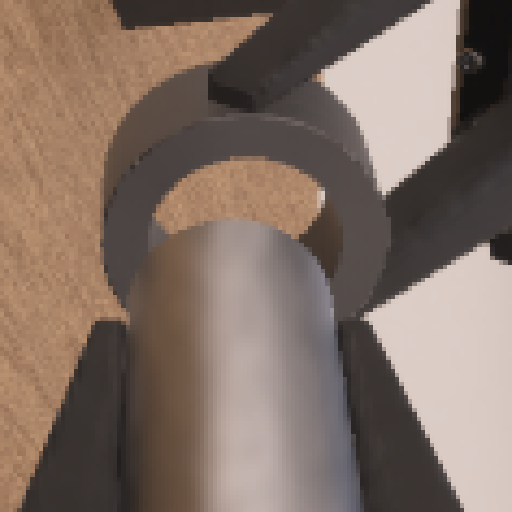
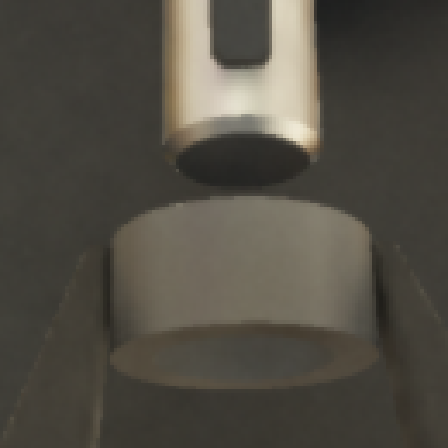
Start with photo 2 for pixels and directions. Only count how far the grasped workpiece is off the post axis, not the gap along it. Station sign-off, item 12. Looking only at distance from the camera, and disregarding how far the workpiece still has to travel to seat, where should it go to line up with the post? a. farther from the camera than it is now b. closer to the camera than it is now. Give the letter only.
a
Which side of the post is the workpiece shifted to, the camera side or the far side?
The camera side, 2.5 mm.
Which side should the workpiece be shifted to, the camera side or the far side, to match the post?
The far side, 2.5 mm.
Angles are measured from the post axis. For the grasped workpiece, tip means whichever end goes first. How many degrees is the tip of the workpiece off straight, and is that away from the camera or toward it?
2°, toward the camera
